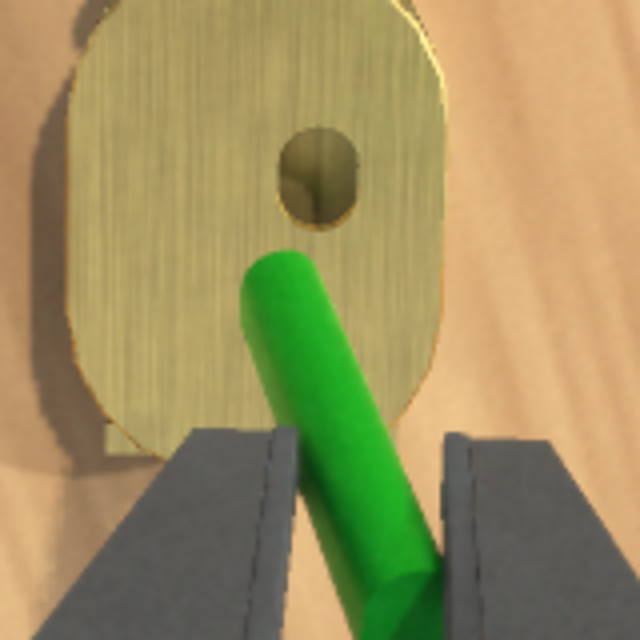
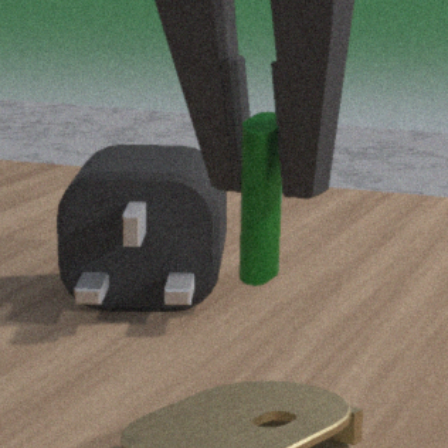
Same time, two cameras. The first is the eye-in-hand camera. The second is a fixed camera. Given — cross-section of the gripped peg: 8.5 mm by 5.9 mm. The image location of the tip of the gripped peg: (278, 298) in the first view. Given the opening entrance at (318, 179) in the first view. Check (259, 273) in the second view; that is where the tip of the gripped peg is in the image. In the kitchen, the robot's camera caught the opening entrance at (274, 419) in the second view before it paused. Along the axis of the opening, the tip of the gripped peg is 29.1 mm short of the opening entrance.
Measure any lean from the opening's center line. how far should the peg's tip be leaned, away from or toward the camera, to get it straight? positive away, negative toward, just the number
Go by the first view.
+16.7°

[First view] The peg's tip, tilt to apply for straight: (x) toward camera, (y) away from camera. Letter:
y

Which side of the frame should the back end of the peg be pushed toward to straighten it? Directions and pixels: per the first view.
Left

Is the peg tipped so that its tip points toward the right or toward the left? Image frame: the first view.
Its tip points toward the left.

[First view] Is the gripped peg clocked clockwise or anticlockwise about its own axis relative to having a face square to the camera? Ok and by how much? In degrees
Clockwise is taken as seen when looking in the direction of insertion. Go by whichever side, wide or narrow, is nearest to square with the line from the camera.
Clockwise, 20.6 degrees
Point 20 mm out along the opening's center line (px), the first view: (323, 252)
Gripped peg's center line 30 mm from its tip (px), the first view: (391, 583)
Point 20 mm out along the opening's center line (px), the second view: (274, 321)
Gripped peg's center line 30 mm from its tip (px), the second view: (263, 139)
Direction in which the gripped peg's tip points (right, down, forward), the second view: [-0.12, 0.81, 0.58]
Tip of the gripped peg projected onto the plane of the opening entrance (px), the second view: (258, 416)
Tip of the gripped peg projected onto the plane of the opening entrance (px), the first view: (279, 184)
